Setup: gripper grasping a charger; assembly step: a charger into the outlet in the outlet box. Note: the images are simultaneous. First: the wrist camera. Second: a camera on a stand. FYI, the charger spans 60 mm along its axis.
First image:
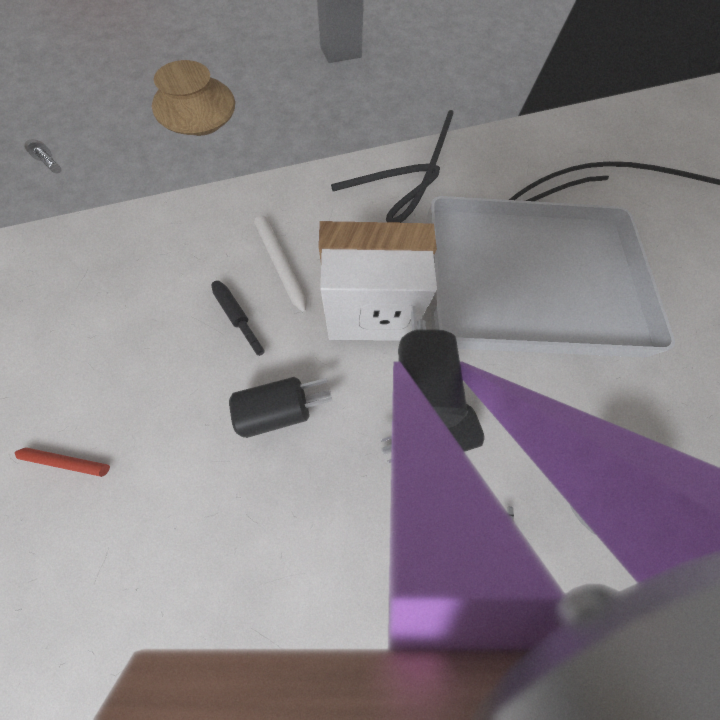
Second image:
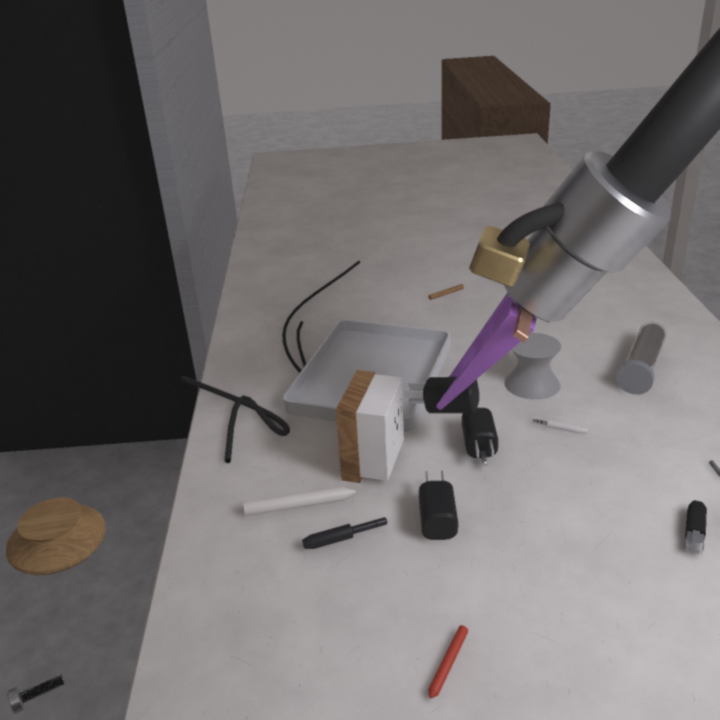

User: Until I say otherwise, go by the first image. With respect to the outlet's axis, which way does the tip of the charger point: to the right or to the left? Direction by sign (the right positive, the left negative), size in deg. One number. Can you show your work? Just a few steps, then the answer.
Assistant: Tip at [422, 315]
50 mm back along its center line: [431, 400]
If it were straight, that would be at [430, 405]
The difference has a component of 0.4 px to the left
At about 2.11 px/mm, that's 0.4 / 2.11 = 0.2 mm
Its tail end leans asin(0.2 / 50) = 0° that way
Answer: 0

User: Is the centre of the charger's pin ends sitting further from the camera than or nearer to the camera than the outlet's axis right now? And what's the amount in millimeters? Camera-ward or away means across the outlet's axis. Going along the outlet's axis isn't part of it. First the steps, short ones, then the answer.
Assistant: The first image: tip at [422, 315], outlet at [385, 318]
The second image: tip at [408, 395], outlet at [397, 421]
Let g be the gap along the axis, d the offset away from the first image's camera, and s the offset to the right in the first image
s ≈ 21.4 mm
In the first image it looks -0.4 mm out along the axis: 0.89 g + 0.45 d - 0.03 s = -0.4
In the second image it looks -23.7 mm across the axis (down is positive): 0.66 d - 0.75 s = -23.7
Solving: g = 6.1 mm, d = -11.6 mm
Answer: nearer, 11.6 mm

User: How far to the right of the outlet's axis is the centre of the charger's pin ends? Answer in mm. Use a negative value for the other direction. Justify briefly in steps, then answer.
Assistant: Tip at [422, 315], outlet at [385, 318]
Gap along the axis ≈ 6.0 mm
Pushed straight in, it lands at [422, 305]
Its miss has a component of 37.0 px to the right
Scale that way ≈ 1.73 px/mm
Offset = 37.0 / 1.73 = 21.4 mm
Answer: +21.4

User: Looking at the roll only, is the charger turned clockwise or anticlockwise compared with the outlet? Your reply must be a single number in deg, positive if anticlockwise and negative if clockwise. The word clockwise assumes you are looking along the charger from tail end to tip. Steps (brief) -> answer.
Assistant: Across its tip, its midline runs from [410, 315] to [435, 315]
Matched to the outlet, that would run from [410, 314] to [435, 315]
So it's rolled about 2° anticlockwise
Answer: +2

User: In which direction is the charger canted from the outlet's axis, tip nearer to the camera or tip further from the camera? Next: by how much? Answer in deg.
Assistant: further, 10°

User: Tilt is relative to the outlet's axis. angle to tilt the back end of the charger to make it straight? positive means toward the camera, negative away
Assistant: -10°
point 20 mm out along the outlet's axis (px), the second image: [419, 424]
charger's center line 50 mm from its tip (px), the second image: [464, 394]
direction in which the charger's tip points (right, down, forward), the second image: [-0.93, 0.02, 0.37]
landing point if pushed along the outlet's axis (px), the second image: [401, 394]
